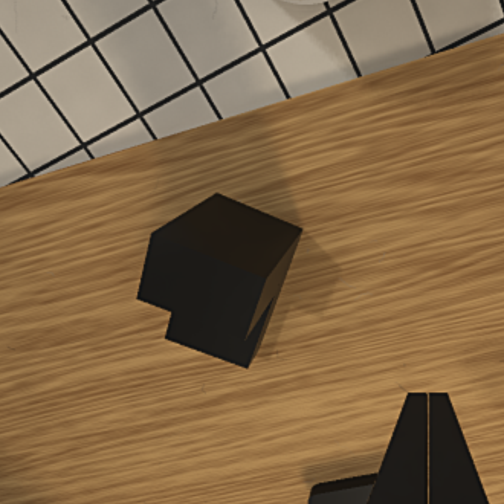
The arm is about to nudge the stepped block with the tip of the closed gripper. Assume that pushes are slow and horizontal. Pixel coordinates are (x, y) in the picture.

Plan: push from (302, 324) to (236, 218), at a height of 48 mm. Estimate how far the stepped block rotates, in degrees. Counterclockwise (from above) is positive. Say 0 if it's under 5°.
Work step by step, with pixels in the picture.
In the picture, it goes mostly up.
The center of mass is at (228, 277). Projected to the push's height, it's at (203, 304).
The push's line passes right of the center of mass.
Pushing up, right of the center of mass, turns it counterclockwise.
Answer: 27
